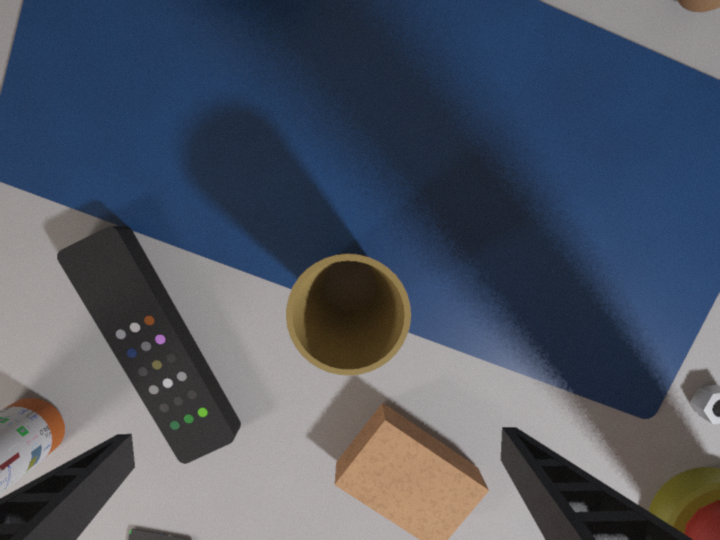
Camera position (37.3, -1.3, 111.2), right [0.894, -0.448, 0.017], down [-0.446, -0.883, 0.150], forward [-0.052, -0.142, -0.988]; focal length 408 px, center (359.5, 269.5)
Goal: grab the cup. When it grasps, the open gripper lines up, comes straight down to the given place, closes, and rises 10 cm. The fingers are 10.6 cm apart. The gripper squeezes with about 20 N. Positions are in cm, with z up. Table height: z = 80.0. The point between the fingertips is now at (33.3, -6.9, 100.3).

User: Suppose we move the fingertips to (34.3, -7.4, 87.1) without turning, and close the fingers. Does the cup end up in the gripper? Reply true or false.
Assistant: true
